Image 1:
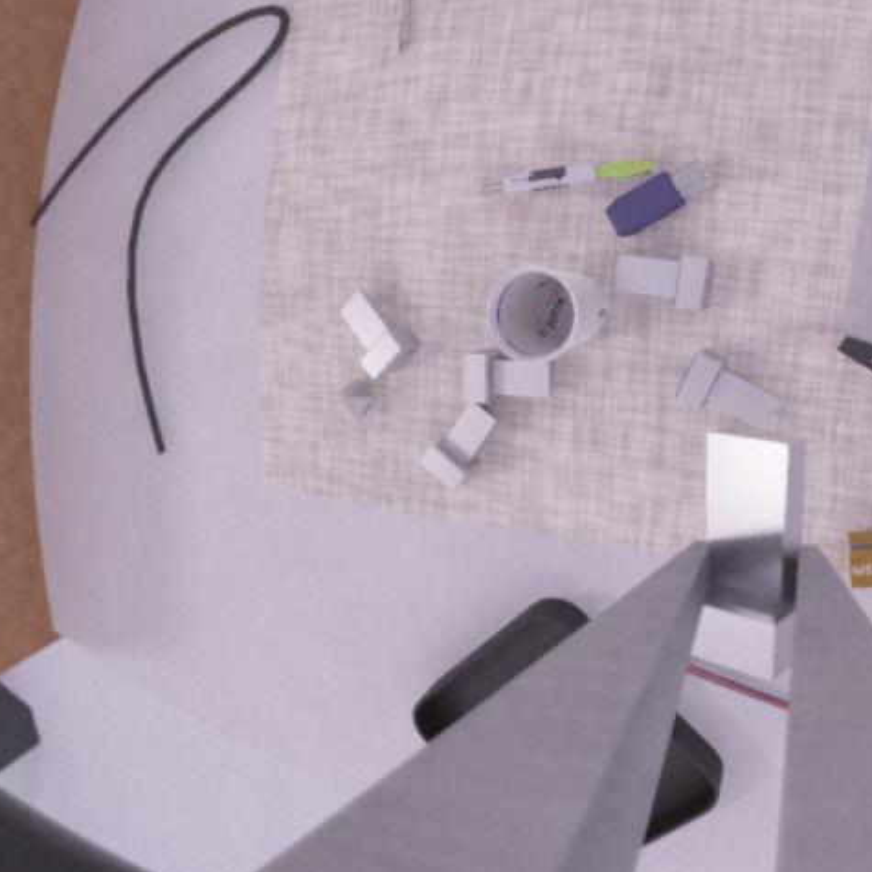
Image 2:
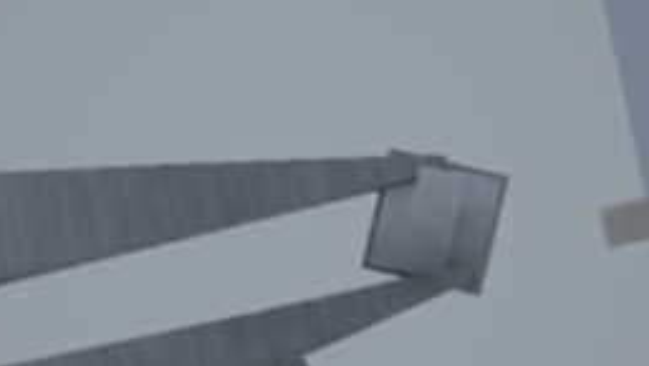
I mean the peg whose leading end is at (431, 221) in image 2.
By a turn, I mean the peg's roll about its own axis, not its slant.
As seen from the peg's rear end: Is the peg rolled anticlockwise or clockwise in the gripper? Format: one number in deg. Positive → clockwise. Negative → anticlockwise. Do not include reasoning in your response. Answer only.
-27
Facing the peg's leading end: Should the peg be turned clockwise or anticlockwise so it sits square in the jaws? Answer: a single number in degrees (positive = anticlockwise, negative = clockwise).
27
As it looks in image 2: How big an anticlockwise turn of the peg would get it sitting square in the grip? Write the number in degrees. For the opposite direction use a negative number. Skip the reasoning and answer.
27
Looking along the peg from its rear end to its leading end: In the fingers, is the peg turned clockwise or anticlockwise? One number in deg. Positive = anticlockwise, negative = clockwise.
27
